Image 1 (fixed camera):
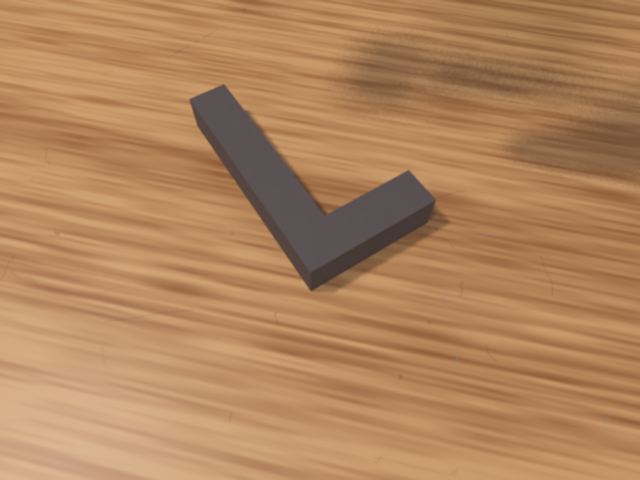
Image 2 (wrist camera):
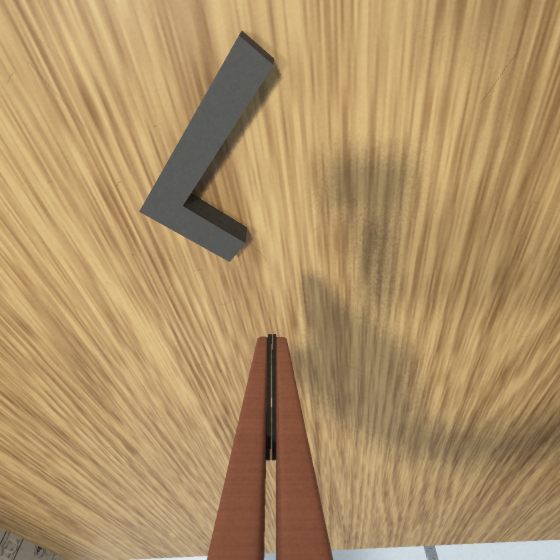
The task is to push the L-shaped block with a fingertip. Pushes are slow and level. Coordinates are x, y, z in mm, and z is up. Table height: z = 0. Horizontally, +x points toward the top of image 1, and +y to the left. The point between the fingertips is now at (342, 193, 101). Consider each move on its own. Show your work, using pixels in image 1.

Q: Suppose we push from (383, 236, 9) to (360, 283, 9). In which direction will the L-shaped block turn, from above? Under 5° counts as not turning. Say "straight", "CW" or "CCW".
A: Center of mass: (296, 191)
Path: (289, 76) to (180, 112)
Looking along the push, its line passes 59 mm right of the center of mass.
Pushing on the right turns it counterclockwise.
Answer: CCW

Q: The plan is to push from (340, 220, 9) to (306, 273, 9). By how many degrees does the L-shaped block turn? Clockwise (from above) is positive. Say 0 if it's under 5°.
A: Center of mass: (296, 191)
Path: (325, 148) to (187, 217)
Looking along the push, its line passes 12 mm right of the center of mass.
Pushing on the right turns it counterclockwise.
Answer: -41

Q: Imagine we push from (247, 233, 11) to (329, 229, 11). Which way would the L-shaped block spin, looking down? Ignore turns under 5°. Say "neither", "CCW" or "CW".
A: Center of mass: (296, 191)
Path: (286, 367) to (304, 166)
Looking along the push, its line passes 3 mm right of the center of mass.
The fingertip meets that side 54° from head-on, so it slides along it, and the force ends up right of the center of mass.
That turns it counterclockwise.
Answer: CCW

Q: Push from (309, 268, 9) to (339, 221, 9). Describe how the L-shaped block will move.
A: Center of mass: (296, 191)
Path: (202, 209) to (321, 149)
Looking along the push, its line passes 12 mm left of the center of mass.
Pushing on the left turns it clockwise.
Answer: It slides, and turns clockwise by about 40° (seen from above).

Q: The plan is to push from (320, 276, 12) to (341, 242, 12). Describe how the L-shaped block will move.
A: Center of mass: (296, 191)
Path: (184, 183) to (271, 141)
Looking along the push, its line passes 25 mm left of the center of mass.
Pushing on the left turns it clockwise.
Answer: It slides, and turns clockwise by about 30° (seen from above).

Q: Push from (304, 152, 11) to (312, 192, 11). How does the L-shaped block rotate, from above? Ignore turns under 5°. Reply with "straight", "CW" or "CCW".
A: Center of mass: (296, 191)
Path: (503, 221) to (397, 203)
Looking along the push, its line passes 1 mm right of the center of mass.
That leaves almost no lever to turn it.
Answer: straight
